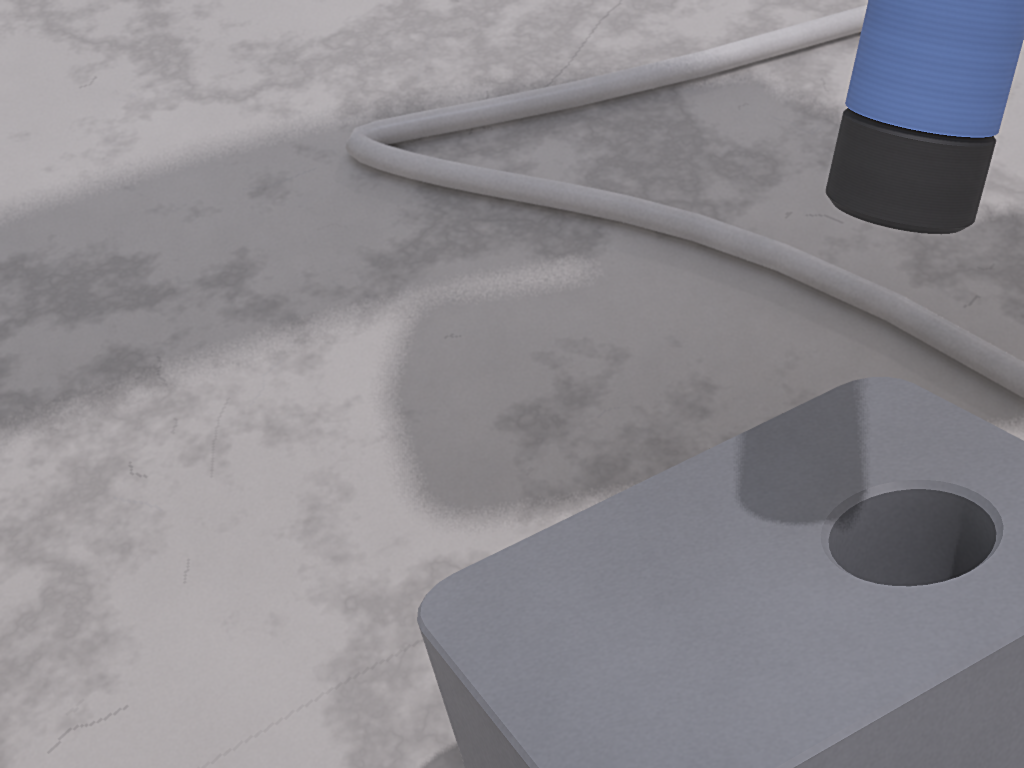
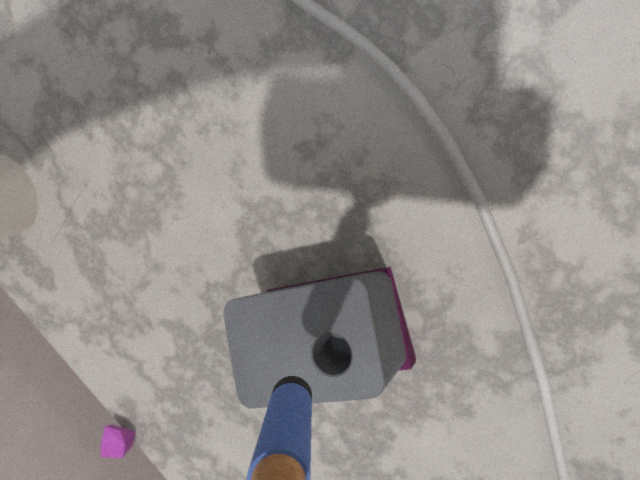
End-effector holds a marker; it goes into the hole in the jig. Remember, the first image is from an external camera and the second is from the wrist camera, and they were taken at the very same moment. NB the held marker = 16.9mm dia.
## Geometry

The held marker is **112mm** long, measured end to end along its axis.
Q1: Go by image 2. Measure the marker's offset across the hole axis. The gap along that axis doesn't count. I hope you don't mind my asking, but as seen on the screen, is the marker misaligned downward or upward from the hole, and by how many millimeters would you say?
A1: Downward, 6 mm
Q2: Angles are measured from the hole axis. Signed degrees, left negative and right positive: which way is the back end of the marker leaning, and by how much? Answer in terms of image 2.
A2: +21.5°
